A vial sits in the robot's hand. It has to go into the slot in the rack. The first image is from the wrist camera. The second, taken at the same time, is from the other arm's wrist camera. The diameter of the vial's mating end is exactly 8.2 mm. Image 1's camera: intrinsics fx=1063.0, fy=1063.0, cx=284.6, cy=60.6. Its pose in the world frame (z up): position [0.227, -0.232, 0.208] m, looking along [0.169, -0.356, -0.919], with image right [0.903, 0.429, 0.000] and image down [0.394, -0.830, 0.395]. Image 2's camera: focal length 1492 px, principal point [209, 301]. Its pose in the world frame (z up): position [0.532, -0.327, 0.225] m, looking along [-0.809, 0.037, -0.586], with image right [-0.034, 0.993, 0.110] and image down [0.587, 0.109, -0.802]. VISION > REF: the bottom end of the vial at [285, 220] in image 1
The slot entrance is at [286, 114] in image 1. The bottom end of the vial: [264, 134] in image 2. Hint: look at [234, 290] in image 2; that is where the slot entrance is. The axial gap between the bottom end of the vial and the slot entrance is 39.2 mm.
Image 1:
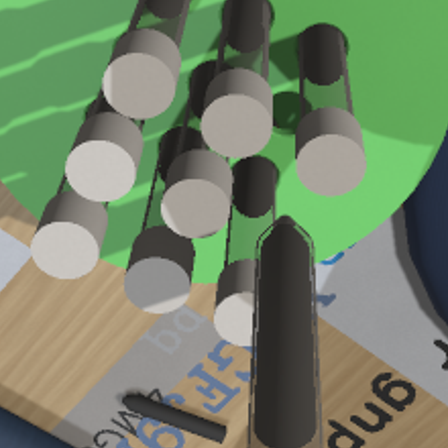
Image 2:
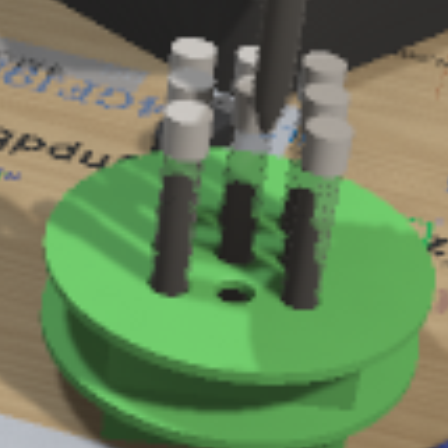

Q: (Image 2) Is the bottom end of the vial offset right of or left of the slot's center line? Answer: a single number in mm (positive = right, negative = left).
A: 1
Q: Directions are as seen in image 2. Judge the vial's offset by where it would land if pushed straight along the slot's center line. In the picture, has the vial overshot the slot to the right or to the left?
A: It has overshot to the right.
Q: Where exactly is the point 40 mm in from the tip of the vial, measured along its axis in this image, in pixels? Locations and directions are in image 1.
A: [285, 409]
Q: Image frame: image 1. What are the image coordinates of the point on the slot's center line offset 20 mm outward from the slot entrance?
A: [287, 168]
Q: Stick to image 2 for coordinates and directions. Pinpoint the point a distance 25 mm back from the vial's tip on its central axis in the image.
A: [281, 23]
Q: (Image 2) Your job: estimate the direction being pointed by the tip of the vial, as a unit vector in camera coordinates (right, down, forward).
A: [-0.11, 0.80, 0.59]
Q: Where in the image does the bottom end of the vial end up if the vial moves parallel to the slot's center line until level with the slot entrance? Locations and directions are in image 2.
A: [241, 288]
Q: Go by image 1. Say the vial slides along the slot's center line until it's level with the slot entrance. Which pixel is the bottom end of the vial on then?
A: [285, 105]
